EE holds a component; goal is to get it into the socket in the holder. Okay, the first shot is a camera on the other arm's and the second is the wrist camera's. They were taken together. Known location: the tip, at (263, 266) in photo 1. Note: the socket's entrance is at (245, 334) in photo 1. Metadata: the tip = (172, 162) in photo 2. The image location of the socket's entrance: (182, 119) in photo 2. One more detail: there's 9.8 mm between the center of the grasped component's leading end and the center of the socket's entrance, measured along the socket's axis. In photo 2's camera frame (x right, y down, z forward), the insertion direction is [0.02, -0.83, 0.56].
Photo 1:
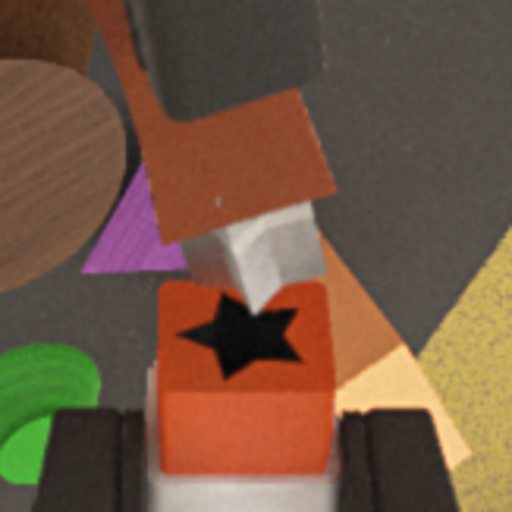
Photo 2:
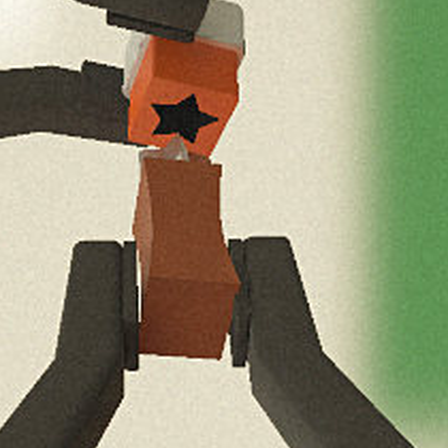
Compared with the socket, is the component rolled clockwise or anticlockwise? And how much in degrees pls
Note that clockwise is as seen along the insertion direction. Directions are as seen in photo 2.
Anticlockwise, 8°
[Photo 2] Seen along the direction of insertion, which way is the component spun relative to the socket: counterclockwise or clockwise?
It's spun counterclockwise.
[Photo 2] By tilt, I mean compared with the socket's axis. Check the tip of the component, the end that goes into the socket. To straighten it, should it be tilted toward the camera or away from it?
Toward the camera
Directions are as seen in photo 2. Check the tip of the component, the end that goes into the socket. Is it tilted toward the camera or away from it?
Away from it
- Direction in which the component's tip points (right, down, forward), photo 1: [0.26, 0.65, 0.72]
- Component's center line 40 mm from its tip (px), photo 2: (185, 312)
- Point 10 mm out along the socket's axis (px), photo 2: (181, 159)
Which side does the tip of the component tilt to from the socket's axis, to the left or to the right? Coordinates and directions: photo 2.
Left
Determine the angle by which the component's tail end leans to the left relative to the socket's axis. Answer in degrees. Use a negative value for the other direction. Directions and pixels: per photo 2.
-3
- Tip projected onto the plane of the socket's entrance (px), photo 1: (259, 342)
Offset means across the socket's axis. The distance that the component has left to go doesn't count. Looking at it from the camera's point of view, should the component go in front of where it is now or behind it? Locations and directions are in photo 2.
front
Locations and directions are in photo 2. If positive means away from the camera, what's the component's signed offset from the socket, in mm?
+1.0 mm
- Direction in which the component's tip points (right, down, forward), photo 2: [-0.04, -0.66, 0.75]
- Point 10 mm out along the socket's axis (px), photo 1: (248, 257)
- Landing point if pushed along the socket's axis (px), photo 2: (173, 123)
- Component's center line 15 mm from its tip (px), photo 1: (225, 140)
